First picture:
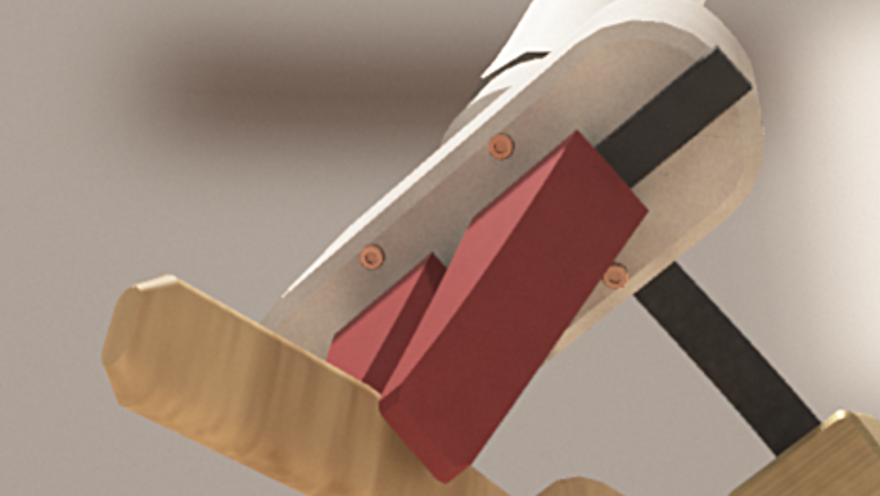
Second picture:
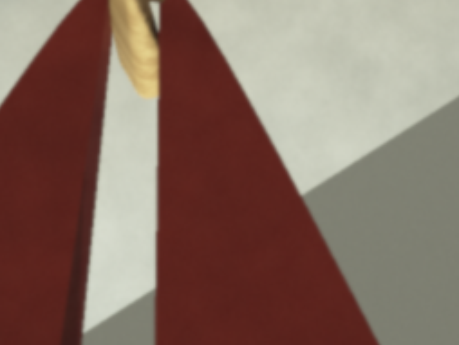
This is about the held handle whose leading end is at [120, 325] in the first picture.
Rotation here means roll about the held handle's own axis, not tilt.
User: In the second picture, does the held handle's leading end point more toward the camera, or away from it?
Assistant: away
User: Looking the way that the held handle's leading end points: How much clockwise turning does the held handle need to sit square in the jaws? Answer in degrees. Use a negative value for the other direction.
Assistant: +30
